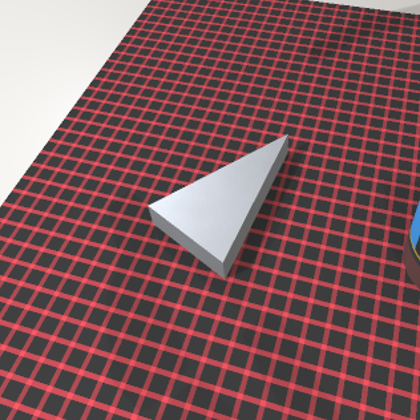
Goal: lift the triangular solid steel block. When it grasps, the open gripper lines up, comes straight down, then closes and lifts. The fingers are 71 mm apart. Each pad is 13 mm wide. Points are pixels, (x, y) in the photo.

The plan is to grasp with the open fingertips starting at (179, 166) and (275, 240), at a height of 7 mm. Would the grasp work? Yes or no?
Yes
